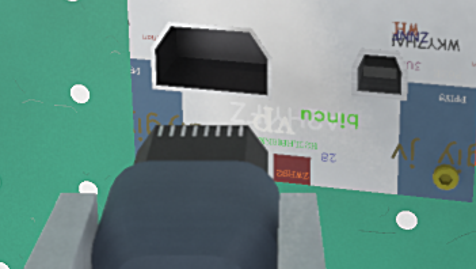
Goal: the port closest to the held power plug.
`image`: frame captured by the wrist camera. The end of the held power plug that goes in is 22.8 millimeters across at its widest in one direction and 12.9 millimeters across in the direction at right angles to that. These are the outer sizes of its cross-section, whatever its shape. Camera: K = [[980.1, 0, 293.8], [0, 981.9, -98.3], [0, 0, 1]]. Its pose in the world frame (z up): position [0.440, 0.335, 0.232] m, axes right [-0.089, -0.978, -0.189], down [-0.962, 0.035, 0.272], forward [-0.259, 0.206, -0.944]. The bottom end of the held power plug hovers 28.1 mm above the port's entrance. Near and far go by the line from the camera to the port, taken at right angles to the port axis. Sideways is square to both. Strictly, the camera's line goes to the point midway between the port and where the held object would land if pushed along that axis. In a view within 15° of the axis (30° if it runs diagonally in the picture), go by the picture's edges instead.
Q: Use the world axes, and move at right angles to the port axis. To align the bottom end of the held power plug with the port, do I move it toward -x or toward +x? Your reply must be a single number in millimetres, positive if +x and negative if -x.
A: 5.6
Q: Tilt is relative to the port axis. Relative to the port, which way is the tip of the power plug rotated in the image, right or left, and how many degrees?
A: Left, 10 degrees
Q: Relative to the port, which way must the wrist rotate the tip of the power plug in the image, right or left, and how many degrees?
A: Right, 10 degrees
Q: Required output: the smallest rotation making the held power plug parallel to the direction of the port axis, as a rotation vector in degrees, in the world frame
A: [-11, 1, 0]
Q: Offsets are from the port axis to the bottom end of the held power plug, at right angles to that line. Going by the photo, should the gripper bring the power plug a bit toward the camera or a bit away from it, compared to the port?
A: A bit toward the camera, 1.4 mm.
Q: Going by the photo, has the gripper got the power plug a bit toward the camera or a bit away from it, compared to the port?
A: A bit away from the camera, 1.4 mm.
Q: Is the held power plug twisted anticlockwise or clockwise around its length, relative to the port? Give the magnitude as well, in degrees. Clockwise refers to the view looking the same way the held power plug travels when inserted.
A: 0°
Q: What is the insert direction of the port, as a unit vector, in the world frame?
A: [0.00, 0.00, -1.00]
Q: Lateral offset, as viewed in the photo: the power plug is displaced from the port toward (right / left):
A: Right
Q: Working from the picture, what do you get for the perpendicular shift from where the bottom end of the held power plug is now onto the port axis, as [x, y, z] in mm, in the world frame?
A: [5.6, 5.8, 0.0]
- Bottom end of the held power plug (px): [203, 157]
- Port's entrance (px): [210, 59]
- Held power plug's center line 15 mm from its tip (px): [194, 206]
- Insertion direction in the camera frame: [0.19, -0.27, 0.94]
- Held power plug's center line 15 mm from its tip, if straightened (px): [177, 205]
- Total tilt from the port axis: 11°
